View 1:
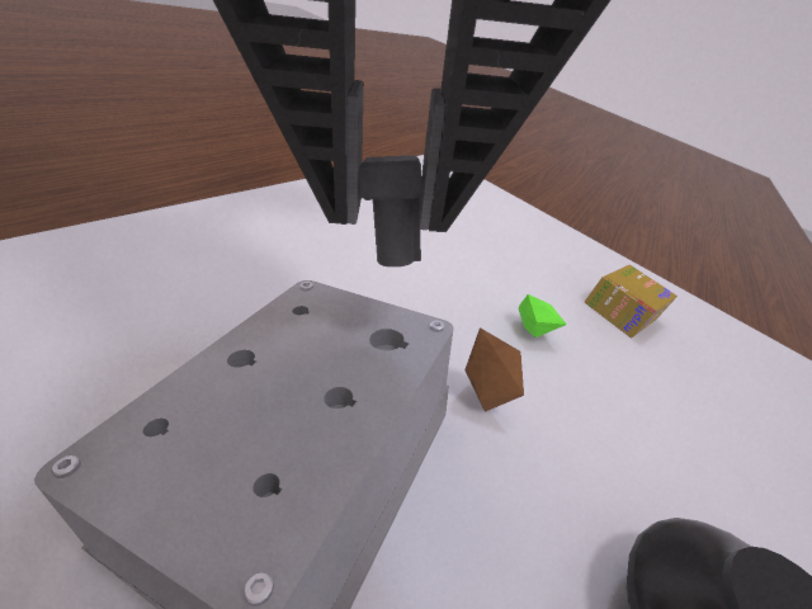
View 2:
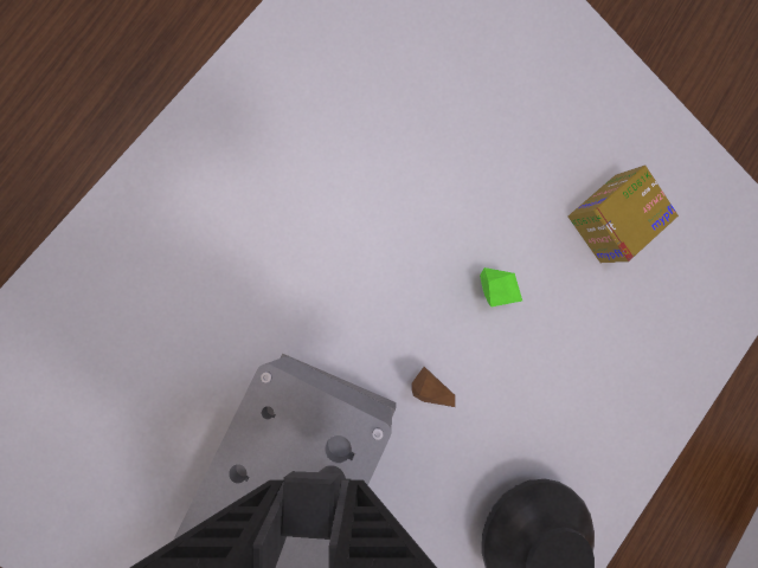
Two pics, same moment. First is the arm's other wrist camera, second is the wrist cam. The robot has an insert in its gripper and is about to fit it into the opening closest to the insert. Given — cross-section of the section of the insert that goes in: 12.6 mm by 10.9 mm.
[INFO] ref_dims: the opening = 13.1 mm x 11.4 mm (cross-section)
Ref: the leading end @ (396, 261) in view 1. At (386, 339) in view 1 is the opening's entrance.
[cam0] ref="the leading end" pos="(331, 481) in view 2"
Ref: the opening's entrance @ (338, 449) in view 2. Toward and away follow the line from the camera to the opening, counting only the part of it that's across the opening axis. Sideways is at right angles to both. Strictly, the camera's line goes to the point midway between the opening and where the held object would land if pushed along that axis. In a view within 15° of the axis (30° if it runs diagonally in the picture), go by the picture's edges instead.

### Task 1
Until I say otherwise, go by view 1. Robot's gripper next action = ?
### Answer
Swing the insert's tail end 5° to the right and 9° toward the viewer, pivoting on its leading end. Turn it 25° clockwise, as seen from its tail end. Shift the insert 2.3 mm to the left and 1.1 mm away from the viewer. Then push it straight in.
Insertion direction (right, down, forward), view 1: [-0.04, 0.83, 0.55]
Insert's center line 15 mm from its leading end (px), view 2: (319, 494)
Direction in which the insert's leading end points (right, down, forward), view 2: [0.13, 0.24, 0.96]
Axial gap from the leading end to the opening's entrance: 29.5 mm
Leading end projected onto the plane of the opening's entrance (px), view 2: (343, 451)
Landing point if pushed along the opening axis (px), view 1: (393, 341)
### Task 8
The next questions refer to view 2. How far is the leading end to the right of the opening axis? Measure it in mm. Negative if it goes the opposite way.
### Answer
2.6
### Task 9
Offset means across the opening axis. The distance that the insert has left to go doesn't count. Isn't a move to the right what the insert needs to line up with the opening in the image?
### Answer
No
